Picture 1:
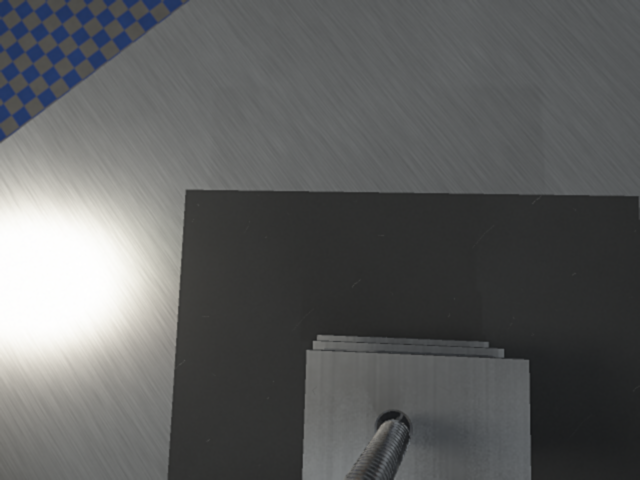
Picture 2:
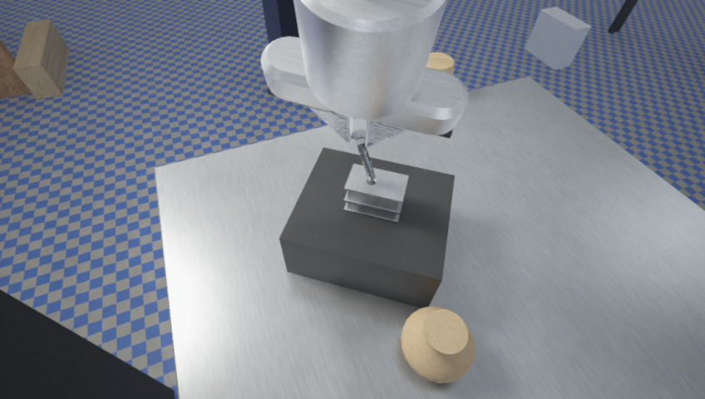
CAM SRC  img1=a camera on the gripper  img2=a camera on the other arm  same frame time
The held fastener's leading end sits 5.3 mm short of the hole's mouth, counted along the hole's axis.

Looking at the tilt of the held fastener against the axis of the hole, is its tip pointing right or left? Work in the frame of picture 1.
right

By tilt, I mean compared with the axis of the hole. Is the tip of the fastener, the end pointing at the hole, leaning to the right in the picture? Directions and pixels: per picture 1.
Yes

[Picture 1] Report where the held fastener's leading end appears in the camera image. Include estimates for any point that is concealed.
(394, 435)

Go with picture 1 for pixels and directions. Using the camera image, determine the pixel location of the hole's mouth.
(393, 428)

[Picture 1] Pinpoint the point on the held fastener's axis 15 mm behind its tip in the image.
(380, 460)

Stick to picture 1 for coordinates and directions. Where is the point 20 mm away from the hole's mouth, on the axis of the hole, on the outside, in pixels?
(402, 461)

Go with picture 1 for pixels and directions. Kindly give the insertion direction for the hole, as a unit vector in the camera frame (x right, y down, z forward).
[0.08, 0.10, 0.99]

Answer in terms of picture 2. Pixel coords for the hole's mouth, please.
(371, 181)

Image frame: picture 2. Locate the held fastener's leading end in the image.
(371, 177)

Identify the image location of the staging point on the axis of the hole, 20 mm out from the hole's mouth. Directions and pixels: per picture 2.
(372, 167)

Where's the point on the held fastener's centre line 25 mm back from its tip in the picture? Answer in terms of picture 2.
(365, 158)

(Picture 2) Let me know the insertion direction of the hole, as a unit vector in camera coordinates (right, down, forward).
[-0.03, 0.63, 0.77]

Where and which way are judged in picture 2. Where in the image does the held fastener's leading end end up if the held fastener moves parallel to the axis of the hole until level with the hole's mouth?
(371, 181)

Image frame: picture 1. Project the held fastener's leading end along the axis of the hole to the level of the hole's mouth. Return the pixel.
(392, 428)
